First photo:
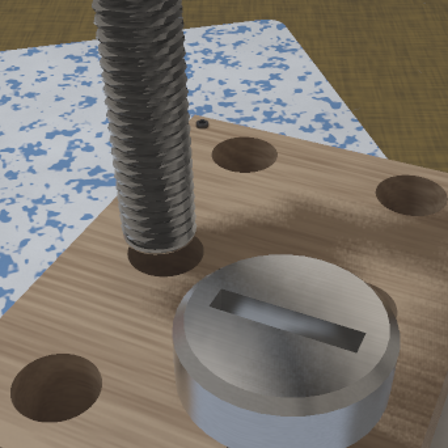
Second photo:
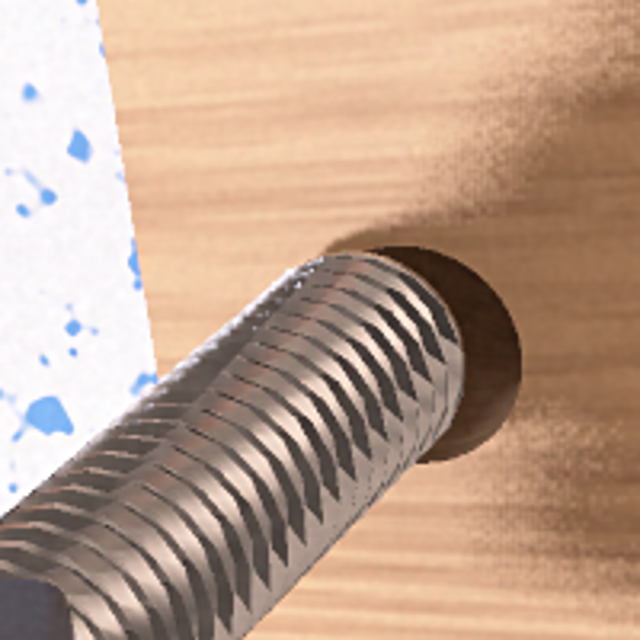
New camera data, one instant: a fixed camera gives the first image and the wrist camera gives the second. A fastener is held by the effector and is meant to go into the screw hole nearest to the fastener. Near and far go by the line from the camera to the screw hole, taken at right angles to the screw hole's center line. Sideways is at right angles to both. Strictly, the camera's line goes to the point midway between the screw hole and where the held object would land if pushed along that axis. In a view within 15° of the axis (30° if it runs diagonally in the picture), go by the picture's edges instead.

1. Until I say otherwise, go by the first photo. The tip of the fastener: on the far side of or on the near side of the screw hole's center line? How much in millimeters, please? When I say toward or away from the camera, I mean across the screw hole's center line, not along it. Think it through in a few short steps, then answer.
The first photo: tip at [159, 233], screw hole at [165, 251]
The second photo: tip at [362, 354], screw hole at [408, 357]
Let g be the gap along the axis, d the offset away from the first photo's camera, and s the offset to the right in the first photo
s ≈ -1.3 mm
In the first photo it looks 4.8 mm out along the axis: 0.78 g + 0.63 d = 4.8
In the second photo it looks -3.1 mm across the axis (right is positive): -0.97 d + 0.25 s = -3.1
Solving: g = 3.8 mm, d = 2.9 mm
So: far side, 2.9 mm
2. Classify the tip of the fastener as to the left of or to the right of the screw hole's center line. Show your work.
Tip at [159, 233], screw hole at [165, 251]
Gap along the axis ≈ 3.9 mm
Pushed straight in, it lands at [160, 245]
Its miss has a component of 4.7 px left
Scale that way ≈ 3.73 px/mm
Offset = 4.7 / 3.73 = 1.3 mm
So: left
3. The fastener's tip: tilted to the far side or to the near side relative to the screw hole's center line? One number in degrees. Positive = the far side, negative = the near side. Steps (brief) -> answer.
If it were straight, the fastener would be seen about 52° from end-on
It's seen about 54° from end-on
Its tail end leans 54 - 52 = 2° to the far side, so its tip points to the near side
So: -2
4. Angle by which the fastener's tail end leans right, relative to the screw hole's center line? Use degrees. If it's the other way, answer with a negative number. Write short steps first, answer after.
Tip at [159, 233]
50 mm back along its center line: [142, 53]
If it were straight, that would be at [147, 55]
The difference has a component of 5.0 px left
At about 4.49 px/mm, that's 5.0 / 4.49 = 1.1 mm
Its tail end leans asin(1.1 / 50) = 1° that way, so its tip points right
So: -1
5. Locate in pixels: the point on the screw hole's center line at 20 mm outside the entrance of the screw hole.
[161, 189]
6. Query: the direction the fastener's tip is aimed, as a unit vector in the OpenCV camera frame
[0.04, 0.74, 0.67]
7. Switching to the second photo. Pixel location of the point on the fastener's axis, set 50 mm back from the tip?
[93, 607]
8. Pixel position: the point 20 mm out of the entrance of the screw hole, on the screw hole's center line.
[322, 451]
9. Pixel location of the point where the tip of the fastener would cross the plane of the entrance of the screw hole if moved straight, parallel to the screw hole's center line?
[378, 337]
